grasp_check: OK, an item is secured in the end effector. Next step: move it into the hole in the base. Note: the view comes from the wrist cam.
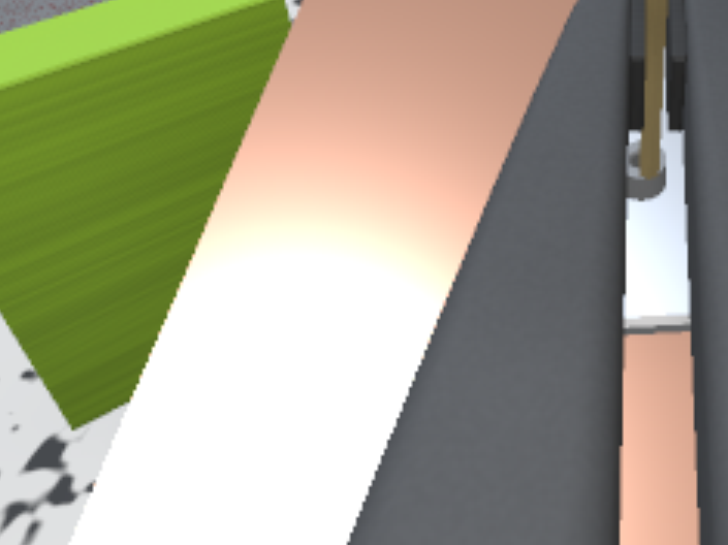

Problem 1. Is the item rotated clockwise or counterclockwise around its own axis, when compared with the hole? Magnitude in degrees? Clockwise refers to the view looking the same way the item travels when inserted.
Hard to tell from this view: somewhere between 31° clockwise and 15° counterclockwise. I'd look again from closer, or from another side.
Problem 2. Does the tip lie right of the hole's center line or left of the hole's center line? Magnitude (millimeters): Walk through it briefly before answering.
Tip at (649, 172), hole at (641, 159)
Gap along the axis ≈ 1.4 mm
Pushed straight in, it lands at (649, 178)
Its miss has a component of 7.5 px right
Scale that way ≈ 6.75 px/mm
Offset = 7.5 / 6.75 = 1.1 mm
=> right, 1.1 mm
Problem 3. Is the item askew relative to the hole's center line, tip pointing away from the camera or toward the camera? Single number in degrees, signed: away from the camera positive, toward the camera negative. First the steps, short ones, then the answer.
Tip at (649, 172)
20 mm back along its center line: (653, 69)
If it were straight, that would be at (649, 68)
The difference has a component of 1.4 px toward the camera
At about 4.92 px/mm, that's 1.4 / 4.92 = 0.3 mm
Its upper end leans asin(0.3 / 20) = 1° that way, so its tip points away from the camera
=> 1
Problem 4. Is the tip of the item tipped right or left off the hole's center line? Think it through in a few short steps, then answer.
Tip at (649, 172)
20 mm back along its center line: (653, 69)
If it were straight, that would be at (649, 68)
The difference has a component of 4.2 px right
At about 7.46 px/mm, that's 4.2 / 7.46 = 0.6 mm
Its upper end leans asin(0.6 / 20) = 2° that way, so its tip points left
=> left
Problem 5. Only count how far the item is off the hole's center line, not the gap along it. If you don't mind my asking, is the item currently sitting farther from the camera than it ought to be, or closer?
closer
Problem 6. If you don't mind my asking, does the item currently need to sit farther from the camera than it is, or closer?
farther
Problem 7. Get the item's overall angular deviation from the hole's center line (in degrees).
2°
